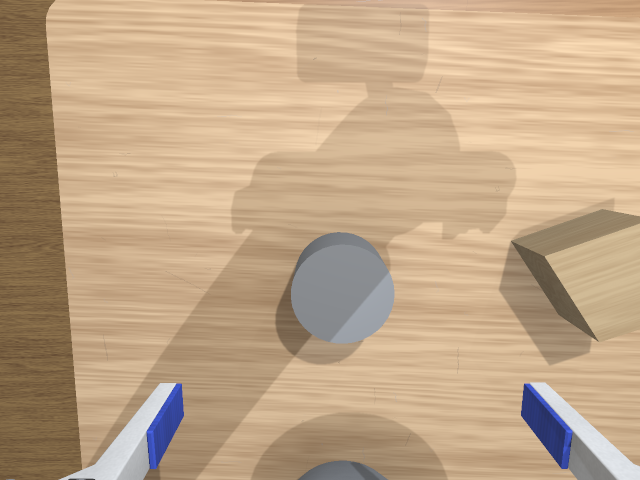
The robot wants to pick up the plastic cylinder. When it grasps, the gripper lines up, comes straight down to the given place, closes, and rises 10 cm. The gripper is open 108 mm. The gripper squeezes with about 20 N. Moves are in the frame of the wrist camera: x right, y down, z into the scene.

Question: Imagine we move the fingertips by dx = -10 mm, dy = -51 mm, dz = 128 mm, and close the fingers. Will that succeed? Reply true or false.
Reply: false

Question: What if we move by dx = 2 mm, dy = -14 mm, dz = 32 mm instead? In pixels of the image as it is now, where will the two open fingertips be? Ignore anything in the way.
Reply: (213, 335) and (488, 334)

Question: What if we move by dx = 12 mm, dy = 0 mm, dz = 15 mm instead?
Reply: (230, 383) and (535, 383)

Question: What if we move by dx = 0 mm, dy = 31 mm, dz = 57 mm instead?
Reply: (223, 420) and (462, 420)
